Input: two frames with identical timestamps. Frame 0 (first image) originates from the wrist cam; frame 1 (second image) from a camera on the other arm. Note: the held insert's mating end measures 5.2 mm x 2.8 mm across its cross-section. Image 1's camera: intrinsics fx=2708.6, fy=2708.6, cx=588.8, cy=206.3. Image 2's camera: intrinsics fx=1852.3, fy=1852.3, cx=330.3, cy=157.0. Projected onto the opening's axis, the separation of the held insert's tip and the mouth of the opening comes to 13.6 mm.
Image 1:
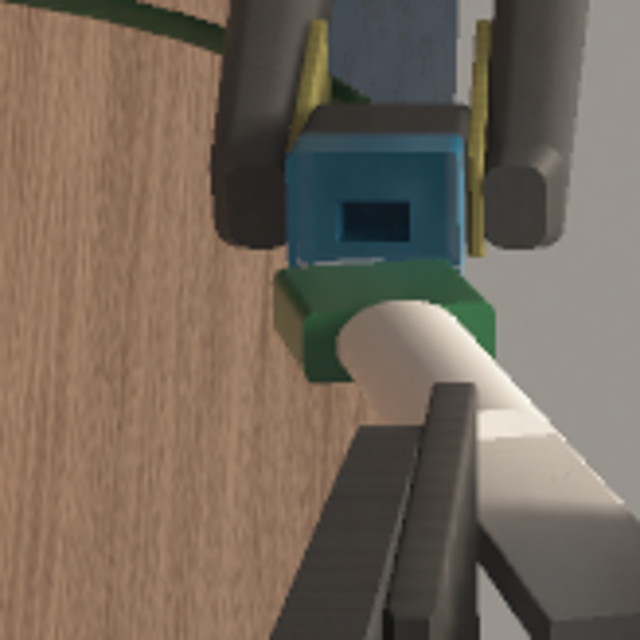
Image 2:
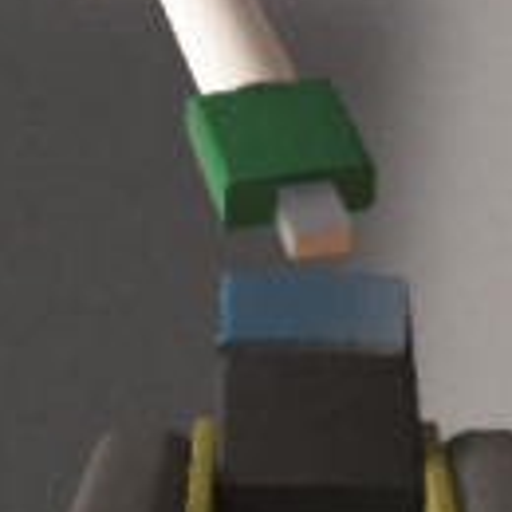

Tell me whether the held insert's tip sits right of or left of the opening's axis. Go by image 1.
left

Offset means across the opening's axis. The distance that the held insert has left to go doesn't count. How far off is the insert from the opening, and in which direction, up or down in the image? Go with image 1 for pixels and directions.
1 mm down

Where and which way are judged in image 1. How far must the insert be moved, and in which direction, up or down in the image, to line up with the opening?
1 mm up

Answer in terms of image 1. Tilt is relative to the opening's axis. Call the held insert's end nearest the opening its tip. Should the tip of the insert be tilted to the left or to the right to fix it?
The tip should be tilted to the right.

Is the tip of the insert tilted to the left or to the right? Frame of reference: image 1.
The tip is tilted to the left.

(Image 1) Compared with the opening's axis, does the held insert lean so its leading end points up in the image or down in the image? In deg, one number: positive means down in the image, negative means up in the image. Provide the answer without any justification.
1
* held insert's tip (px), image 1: (348, 276)
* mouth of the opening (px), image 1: (373, 221)
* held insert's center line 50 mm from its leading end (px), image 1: (493, 460)
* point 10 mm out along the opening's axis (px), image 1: (363, 249)
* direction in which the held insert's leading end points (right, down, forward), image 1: [-0.26, -0.20, 0.95]
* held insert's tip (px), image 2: (322, 242)
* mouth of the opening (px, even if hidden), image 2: (313, 334)
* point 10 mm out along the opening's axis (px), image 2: (312, 255)
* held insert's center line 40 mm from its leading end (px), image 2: (213, 7)
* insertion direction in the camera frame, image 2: [0.02, 0.56, -0.83]
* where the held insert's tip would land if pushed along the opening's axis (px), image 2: (325, 347)
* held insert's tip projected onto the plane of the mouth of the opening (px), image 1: (362, 237)

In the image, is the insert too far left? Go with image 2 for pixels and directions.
No

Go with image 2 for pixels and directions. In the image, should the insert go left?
Yes
